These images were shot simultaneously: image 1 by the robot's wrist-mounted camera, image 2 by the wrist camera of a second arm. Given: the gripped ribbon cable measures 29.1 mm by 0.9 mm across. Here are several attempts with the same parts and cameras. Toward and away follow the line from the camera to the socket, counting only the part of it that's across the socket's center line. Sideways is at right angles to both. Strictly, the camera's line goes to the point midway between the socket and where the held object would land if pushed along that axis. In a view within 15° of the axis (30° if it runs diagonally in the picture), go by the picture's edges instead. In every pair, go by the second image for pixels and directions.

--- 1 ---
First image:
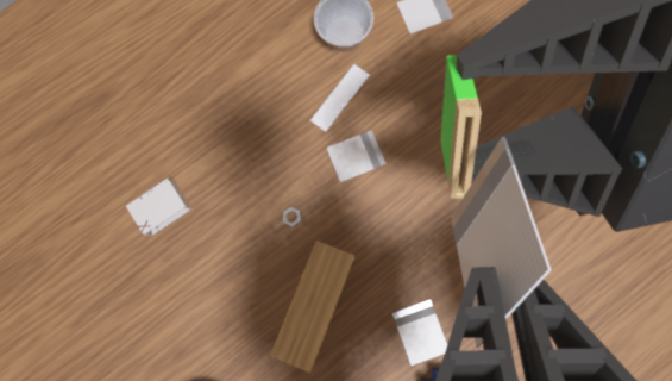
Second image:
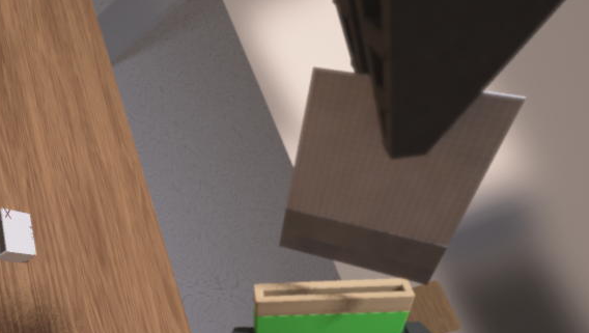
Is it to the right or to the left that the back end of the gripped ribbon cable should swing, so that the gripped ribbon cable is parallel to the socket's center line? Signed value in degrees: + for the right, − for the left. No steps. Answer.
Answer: -5

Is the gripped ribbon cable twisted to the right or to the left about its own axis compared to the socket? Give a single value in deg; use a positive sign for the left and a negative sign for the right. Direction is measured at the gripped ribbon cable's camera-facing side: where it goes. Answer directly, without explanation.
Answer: 21

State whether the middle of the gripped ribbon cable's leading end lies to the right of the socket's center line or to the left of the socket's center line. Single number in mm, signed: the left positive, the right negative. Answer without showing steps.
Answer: -2.4

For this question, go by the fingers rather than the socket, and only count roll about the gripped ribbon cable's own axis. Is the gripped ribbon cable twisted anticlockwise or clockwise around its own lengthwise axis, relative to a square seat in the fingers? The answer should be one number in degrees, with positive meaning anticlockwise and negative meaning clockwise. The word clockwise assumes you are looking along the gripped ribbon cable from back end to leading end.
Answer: -21

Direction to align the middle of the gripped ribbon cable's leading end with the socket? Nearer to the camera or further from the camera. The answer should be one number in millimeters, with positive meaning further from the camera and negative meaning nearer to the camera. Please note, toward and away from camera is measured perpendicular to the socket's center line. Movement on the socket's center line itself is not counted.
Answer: 0.5

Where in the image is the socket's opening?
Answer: (332, 290)

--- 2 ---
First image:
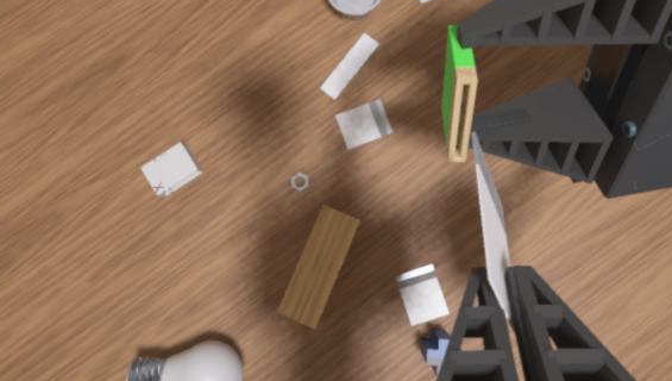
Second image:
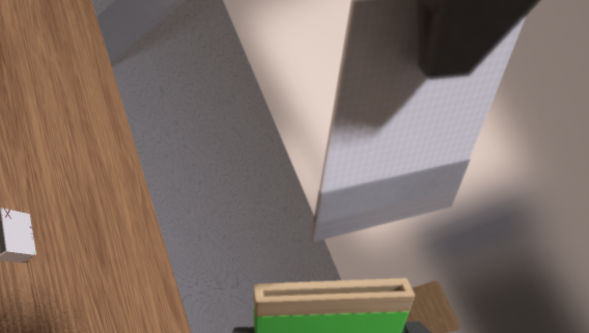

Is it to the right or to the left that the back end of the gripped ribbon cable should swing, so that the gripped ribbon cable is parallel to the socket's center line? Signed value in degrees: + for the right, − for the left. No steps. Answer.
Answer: -1

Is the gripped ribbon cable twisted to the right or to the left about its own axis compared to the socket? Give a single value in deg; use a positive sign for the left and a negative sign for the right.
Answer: -20

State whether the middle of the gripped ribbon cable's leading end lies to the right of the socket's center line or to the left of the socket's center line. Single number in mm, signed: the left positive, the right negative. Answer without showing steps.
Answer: -6.6

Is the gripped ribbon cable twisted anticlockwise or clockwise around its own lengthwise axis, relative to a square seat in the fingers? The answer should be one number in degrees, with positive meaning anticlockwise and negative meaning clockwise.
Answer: 19

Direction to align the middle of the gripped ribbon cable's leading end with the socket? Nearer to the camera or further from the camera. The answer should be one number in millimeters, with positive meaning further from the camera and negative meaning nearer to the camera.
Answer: 1.2

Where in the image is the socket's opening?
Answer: (332, 290)
